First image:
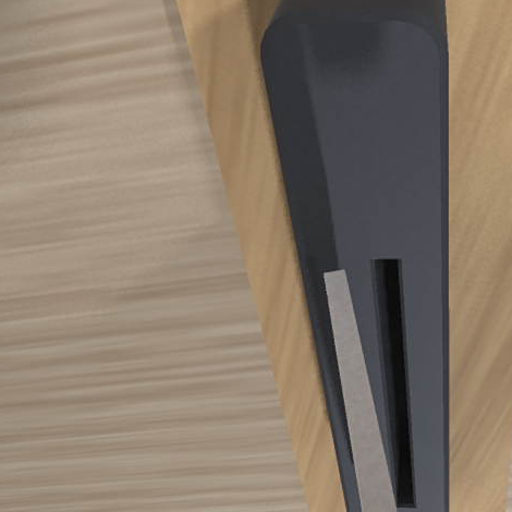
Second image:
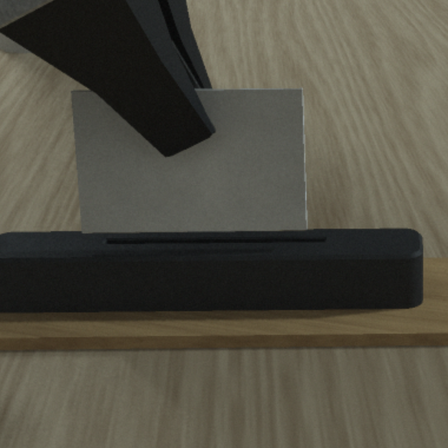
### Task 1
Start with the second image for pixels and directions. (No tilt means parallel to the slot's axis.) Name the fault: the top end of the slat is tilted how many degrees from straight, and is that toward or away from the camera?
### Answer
14 degrees away from the camera
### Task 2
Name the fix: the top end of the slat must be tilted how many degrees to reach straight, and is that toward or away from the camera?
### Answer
14 degrees toward the camera
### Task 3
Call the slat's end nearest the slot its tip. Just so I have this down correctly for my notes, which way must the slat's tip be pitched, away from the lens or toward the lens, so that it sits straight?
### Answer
Away
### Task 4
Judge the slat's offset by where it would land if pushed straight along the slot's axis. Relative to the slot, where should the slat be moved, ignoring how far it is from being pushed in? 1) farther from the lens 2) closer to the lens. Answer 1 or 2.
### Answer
1
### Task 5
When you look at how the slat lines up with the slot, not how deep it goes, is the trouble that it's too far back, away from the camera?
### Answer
No
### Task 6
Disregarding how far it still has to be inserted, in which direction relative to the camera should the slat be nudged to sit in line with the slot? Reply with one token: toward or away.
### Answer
away
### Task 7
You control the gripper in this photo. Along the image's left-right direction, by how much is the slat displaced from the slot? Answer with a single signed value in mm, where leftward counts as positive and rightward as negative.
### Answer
+4.7 mm
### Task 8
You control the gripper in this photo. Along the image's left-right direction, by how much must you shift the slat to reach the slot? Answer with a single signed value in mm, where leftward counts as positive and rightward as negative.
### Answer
-4.7 mm
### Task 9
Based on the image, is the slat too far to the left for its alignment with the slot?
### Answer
Yes
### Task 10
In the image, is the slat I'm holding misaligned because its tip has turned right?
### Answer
No
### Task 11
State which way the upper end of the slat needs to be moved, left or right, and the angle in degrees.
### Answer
Left, 3 degrees
